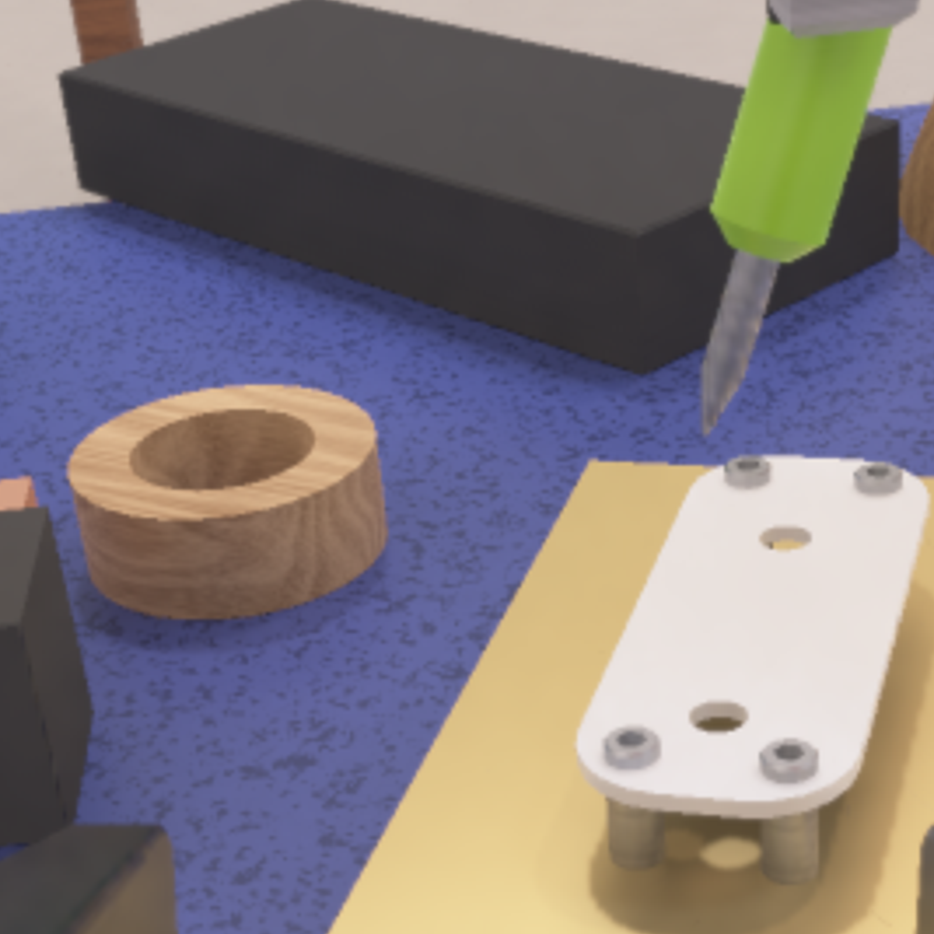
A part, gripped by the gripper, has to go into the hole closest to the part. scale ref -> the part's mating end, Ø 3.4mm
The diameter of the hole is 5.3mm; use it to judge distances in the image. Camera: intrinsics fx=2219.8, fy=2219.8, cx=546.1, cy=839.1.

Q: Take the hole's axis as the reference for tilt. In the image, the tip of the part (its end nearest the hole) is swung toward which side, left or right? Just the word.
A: left
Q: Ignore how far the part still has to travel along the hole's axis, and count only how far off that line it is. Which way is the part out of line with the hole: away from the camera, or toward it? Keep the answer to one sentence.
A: It is out of line toward the camera.
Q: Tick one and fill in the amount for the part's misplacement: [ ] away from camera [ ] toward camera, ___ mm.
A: Toward camera, 1.4 mm
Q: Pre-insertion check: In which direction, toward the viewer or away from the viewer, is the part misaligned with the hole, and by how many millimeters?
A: Toward the viewer, 1.4 mm
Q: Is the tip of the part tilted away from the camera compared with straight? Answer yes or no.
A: no
